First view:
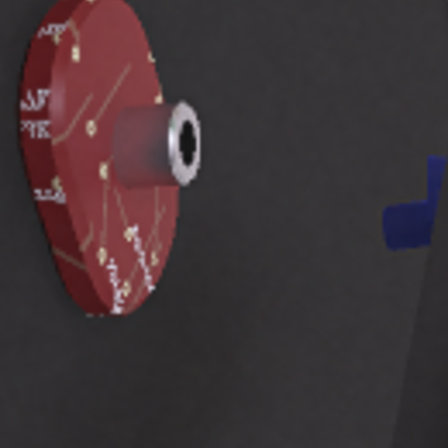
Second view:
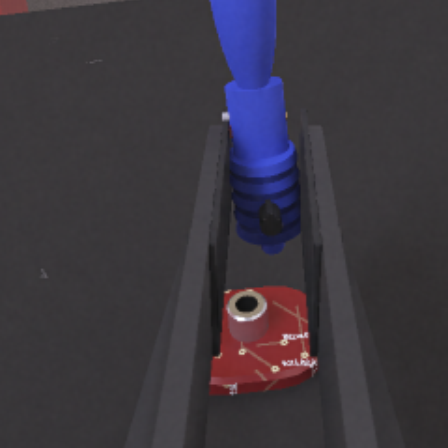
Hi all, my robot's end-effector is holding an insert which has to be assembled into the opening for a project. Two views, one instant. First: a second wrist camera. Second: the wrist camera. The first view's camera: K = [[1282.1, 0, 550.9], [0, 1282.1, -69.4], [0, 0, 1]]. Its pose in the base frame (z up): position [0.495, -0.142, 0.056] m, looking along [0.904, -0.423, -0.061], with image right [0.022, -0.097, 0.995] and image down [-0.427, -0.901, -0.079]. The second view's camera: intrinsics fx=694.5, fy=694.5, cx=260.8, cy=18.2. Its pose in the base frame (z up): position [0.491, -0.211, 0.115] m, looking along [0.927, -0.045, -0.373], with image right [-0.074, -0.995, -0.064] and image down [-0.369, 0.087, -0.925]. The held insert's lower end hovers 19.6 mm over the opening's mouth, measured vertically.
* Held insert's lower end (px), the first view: (386,228)
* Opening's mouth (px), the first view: (187,143)
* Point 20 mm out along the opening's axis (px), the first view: (392,128)
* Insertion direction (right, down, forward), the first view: [-1.00, 0.08, 0.06]
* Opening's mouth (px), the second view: (246,304)
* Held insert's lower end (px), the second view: (273,248)
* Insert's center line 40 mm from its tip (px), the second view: (247,34)
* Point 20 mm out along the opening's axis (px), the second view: (238,221)
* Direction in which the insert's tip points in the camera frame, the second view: [0.11, 0.95, 0.29]
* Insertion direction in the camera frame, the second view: [0.06, 0.93, 0.37]
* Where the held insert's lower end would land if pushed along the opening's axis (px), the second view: (279,332)
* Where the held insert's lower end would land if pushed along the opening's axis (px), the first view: (177,242)
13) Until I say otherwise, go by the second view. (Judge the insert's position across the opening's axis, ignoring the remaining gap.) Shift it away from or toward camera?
Away
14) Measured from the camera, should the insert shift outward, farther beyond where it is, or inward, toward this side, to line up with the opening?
Outward
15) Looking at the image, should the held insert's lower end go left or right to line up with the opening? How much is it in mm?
Left, 6 mm
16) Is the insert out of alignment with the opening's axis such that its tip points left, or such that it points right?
Right
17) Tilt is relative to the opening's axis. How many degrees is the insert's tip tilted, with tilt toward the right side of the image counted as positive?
2°
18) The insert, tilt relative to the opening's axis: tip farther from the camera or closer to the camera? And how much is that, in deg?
Closer, 5 degrees
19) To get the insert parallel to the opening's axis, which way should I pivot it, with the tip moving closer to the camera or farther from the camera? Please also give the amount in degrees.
Farther, 5 degrees
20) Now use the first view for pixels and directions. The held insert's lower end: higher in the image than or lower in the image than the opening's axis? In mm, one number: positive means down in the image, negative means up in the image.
+9
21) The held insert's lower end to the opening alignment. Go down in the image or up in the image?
Up
